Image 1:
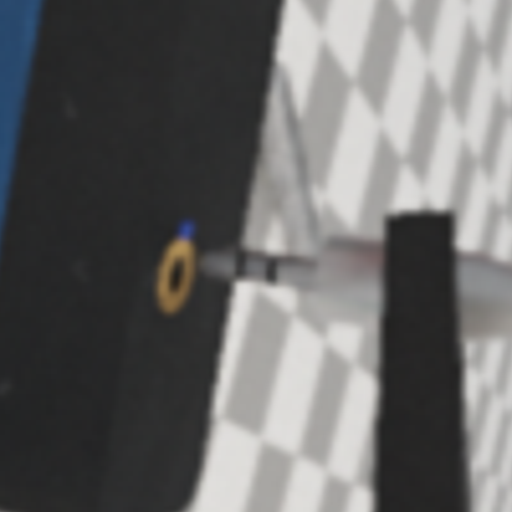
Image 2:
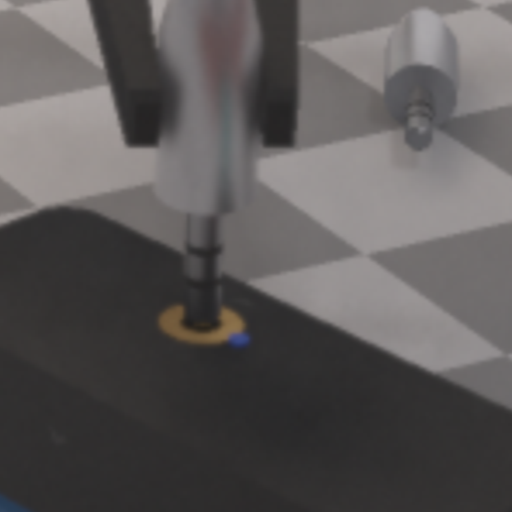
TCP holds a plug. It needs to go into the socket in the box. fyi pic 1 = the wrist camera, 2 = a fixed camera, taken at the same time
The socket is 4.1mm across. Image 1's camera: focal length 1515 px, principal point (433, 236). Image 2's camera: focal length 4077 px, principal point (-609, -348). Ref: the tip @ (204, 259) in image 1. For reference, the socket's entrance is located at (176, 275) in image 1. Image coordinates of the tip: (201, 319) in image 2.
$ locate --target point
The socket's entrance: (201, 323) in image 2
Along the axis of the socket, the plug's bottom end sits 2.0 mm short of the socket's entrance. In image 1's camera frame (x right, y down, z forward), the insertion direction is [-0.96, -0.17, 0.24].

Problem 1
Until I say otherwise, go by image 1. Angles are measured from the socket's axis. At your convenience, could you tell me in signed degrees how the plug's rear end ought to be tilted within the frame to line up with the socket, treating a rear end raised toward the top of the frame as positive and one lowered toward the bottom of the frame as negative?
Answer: -3°
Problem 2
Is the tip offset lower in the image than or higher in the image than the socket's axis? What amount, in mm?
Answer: 2.2 mm higher
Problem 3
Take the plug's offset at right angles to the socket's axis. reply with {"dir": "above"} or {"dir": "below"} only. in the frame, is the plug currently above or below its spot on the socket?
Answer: {"dir": "above"}
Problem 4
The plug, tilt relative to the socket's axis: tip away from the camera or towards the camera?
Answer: towards
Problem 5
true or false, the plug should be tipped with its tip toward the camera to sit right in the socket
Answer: false
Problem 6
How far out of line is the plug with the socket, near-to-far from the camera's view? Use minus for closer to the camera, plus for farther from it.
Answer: +2.0 mm
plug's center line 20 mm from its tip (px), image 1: (382, 284)
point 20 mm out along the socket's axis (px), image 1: (352, 309)
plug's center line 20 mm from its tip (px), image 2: (207, 134)
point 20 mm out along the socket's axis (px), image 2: (205, 135)
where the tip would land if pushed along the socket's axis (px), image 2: (201, 337)
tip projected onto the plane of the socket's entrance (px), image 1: (187, 256)
